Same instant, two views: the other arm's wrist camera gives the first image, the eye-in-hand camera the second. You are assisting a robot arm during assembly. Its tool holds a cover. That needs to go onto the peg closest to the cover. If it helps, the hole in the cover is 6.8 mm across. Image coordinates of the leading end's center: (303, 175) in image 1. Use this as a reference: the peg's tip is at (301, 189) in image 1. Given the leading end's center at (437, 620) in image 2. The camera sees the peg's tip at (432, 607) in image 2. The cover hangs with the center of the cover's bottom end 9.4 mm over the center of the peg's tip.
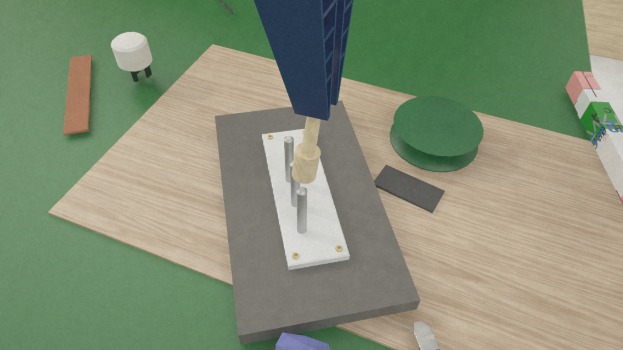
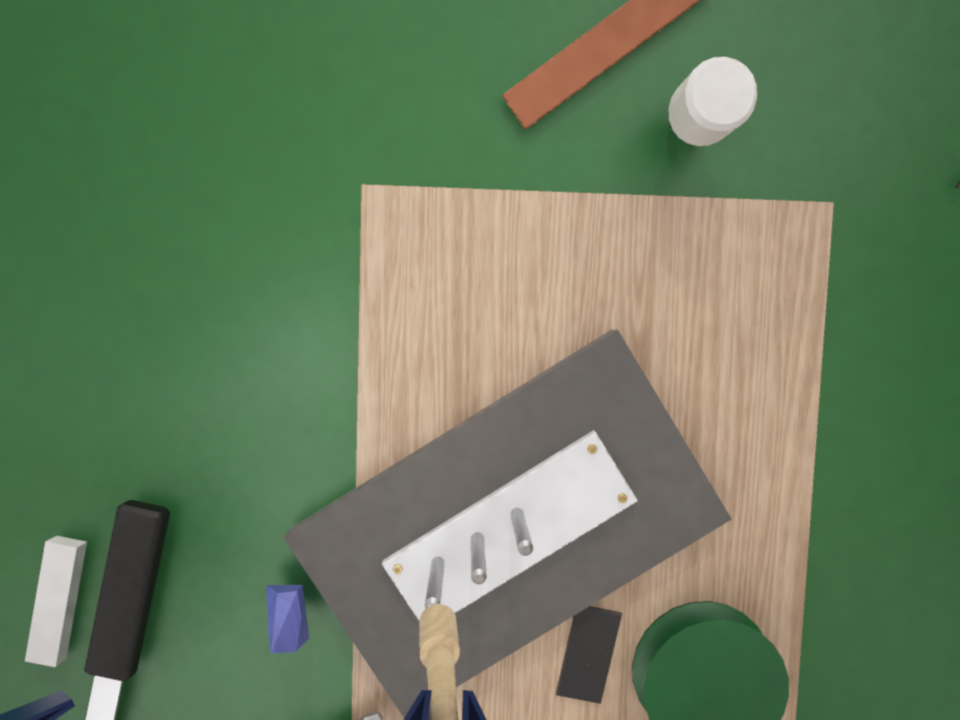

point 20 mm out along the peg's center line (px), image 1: (302, 165)
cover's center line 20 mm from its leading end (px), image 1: (308, 149)
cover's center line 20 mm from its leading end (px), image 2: (440, 656)
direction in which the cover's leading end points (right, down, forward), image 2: [-0.11, -0.15, 0.98]
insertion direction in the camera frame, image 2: [-0.02, -0.07, 1.00]
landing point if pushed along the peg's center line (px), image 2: (439, 607)
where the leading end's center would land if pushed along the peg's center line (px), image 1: (303, 186)

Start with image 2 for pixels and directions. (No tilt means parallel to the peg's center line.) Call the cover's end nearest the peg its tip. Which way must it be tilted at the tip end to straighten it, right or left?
right

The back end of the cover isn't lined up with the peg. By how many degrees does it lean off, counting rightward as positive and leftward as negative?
+6°

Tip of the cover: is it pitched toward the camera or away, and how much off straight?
Toward, 4°

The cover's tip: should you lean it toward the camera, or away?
away
